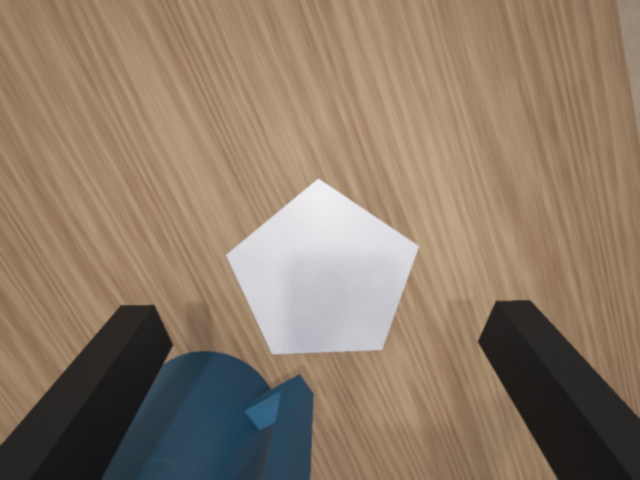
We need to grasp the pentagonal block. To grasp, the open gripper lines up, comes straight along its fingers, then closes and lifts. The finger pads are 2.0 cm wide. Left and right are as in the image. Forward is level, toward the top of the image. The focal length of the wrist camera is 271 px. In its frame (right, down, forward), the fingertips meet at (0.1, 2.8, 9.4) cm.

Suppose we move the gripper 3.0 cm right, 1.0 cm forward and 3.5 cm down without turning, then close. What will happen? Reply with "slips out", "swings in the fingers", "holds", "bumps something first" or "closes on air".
bumps something first

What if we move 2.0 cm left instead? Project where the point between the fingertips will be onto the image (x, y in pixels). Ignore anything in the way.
(268, 319)

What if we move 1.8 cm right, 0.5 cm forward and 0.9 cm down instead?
(370, 296)

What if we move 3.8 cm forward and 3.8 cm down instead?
(323, 202)

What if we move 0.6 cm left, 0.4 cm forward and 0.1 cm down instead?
(306, 308)
